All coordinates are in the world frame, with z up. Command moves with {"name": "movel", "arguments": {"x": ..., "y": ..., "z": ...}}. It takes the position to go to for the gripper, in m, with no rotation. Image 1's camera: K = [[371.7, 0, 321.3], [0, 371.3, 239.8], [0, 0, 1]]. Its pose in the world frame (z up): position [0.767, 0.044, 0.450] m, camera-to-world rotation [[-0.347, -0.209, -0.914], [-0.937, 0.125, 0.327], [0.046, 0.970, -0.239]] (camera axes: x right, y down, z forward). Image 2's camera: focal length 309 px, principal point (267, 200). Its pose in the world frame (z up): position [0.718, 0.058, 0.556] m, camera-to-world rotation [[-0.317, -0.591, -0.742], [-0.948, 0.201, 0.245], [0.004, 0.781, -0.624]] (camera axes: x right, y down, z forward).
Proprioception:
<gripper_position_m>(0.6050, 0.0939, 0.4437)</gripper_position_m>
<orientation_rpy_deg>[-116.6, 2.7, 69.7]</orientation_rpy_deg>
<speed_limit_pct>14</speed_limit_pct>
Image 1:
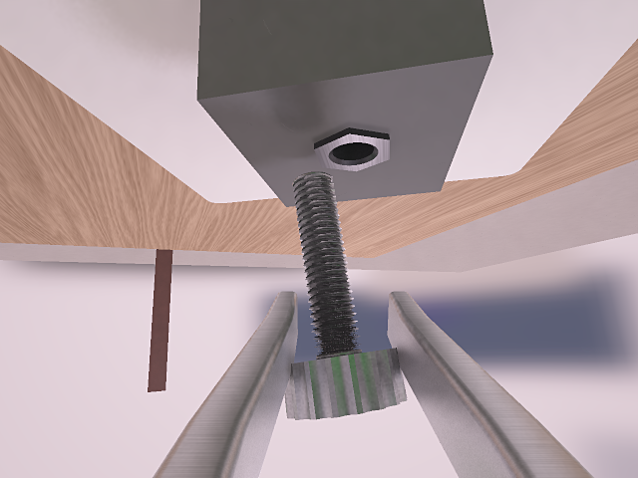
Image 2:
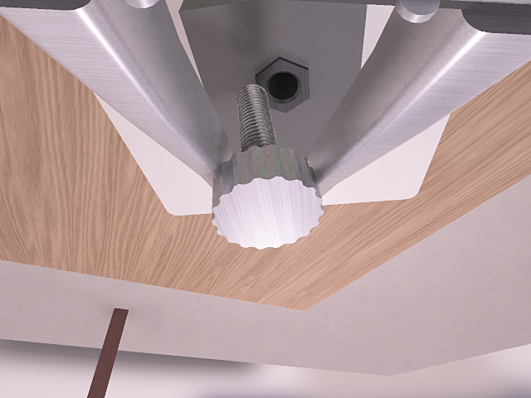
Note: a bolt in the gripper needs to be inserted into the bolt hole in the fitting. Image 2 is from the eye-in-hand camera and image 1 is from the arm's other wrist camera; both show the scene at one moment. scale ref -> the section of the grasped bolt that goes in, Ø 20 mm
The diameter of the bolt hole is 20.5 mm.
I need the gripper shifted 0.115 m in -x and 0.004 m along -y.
{"name": "movel", "arguments": {"x": 0.4900, "y": 0.0899, "z": 0.4437}}
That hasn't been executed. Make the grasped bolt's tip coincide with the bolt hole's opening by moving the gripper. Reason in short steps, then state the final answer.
Now at (0.6050, 0.0939, 0.4437)
Move by (-0.0081, -0.0189, -0.0133)
x: 0.6050 - 0.0081 = 0.5969
y: 0.0939 - 0.0189 = 0.0750
z: 0.4437 - 0.0133 = 0.4304
Final answer: {"name": "movel", "arguments": {"x": 0.5969, "y": 0.0750, "z": 0.4304}}
